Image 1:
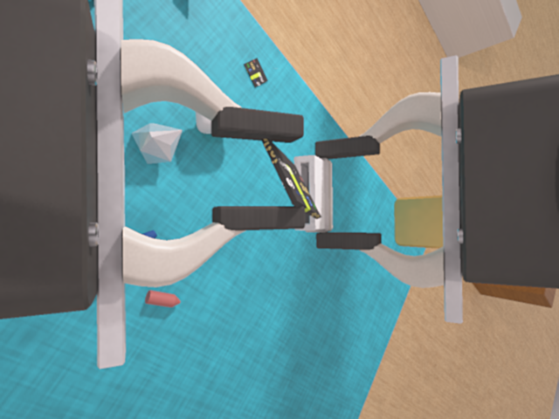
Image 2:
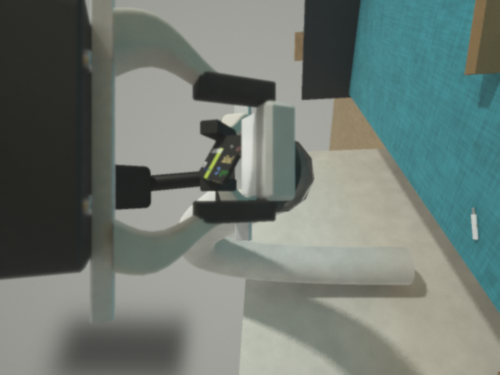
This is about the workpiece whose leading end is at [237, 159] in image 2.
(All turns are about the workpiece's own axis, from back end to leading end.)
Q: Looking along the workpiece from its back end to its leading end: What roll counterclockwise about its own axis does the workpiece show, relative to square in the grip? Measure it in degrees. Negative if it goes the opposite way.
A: 27.8
